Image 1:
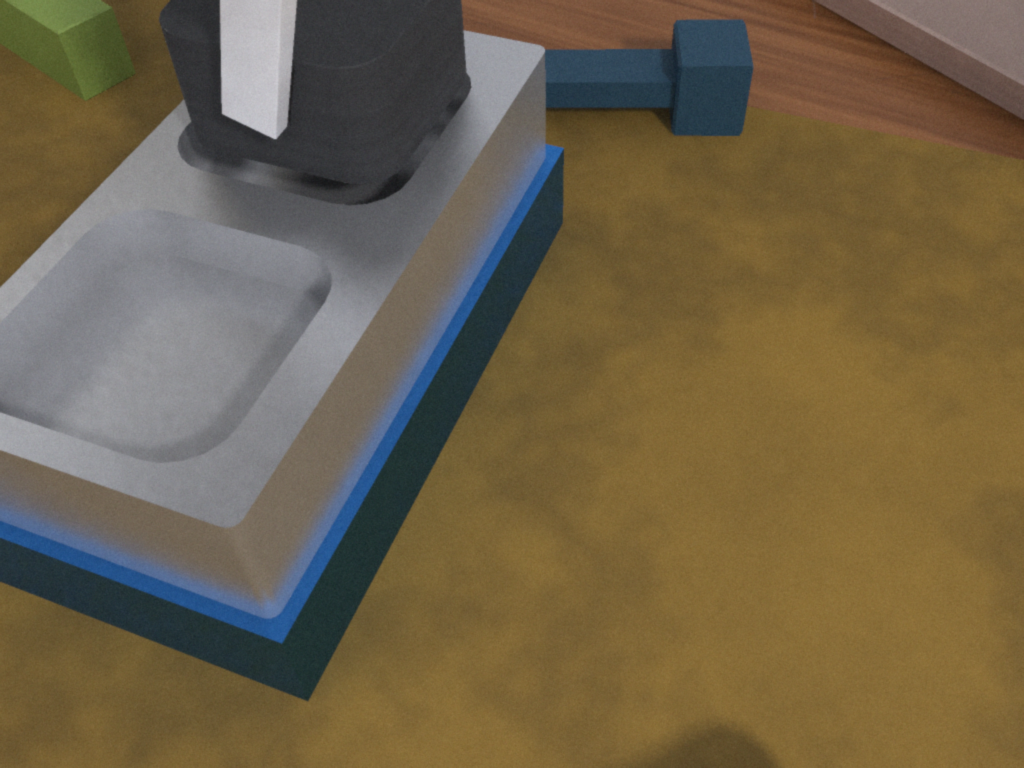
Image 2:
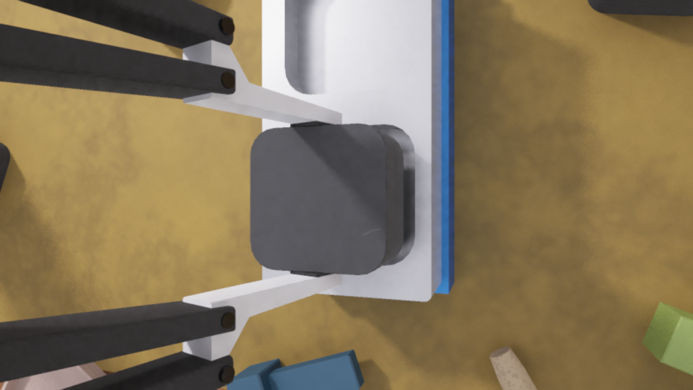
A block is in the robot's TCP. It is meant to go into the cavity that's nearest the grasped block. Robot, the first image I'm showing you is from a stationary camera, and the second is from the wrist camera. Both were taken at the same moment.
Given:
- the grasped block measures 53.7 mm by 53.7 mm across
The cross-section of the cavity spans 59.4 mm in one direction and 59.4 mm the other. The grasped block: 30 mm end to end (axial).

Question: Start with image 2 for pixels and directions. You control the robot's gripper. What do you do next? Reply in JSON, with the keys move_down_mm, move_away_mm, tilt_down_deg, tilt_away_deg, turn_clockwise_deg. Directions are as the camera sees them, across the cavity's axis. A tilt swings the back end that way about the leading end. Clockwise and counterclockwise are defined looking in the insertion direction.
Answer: {"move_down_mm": -1.4, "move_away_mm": -1.5, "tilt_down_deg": 0, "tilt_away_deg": 0, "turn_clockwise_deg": 0}
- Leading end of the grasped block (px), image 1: (334, 100)
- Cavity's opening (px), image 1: (328, 111)
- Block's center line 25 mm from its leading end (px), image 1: (316, 5)
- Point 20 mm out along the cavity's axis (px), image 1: (313, 38)
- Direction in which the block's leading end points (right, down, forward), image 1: [0.03, 0.64, 0.77]
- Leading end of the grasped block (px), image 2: (341, 198)
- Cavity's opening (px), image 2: (346, 194)
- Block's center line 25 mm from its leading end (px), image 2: (319, 198)
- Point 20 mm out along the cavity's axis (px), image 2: (330, 194)
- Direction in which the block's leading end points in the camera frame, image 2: [0.32, 0.00, 0.95]
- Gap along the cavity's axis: 3 mm
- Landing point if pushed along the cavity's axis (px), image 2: (343, 198)
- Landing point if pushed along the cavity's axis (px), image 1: (336, 109)
